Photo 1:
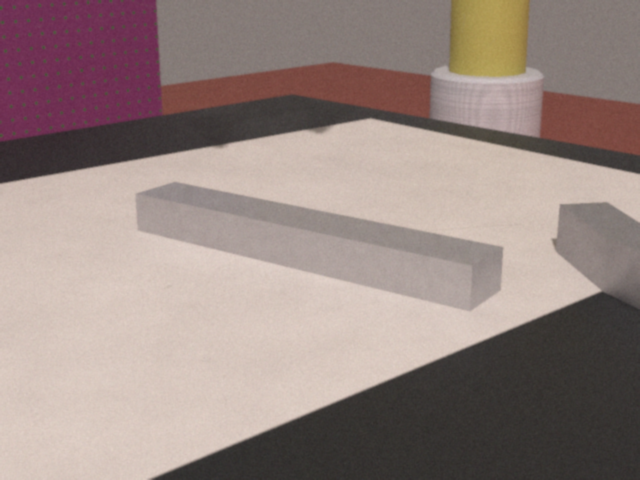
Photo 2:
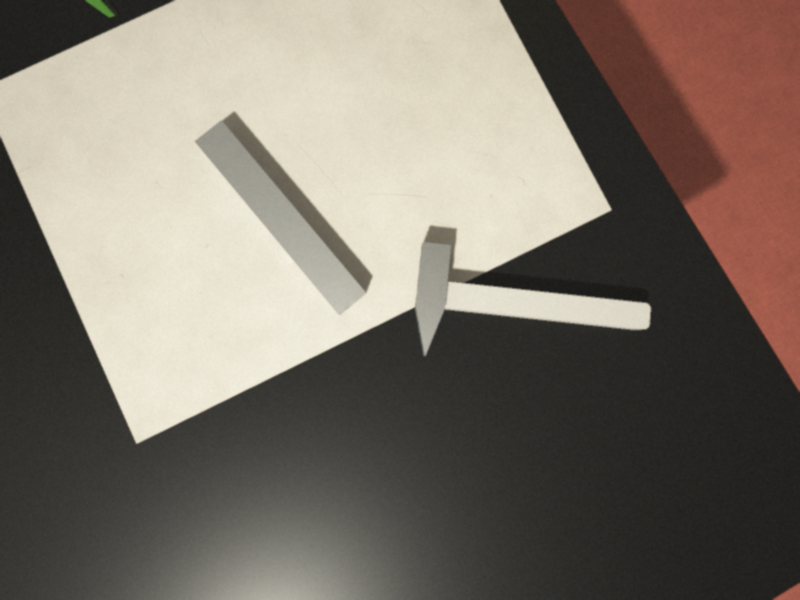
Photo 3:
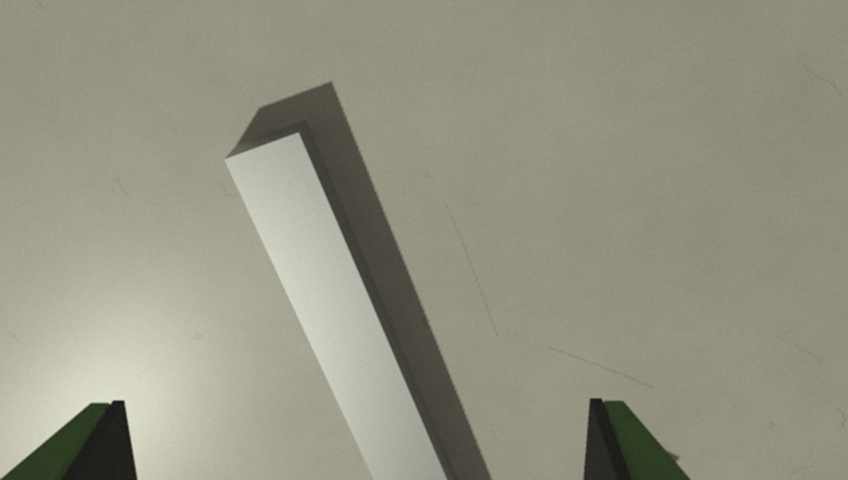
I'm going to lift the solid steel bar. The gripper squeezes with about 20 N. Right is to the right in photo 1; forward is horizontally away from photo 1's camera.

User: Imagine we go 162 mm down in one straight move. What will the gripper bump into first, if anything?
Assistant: The solid steel bar
